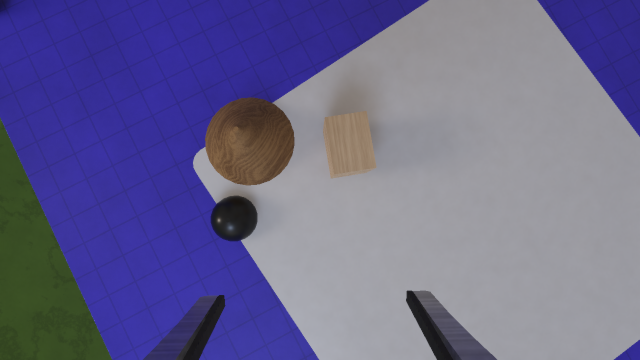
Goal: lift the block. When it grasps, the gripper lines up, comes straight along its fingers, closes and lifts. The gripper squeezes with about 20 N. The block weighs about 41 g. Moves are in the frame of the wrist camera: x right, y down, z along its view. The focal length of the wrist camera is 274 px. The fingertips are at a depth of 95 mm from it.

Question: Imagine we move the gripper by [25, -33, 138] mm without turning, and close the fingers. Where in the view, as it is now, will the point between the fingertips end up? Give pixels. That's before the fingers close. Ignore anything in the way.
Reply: [347, 189]

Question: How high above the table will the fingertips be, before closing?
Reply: 20 mm

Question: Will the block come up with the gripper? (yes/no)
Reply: no
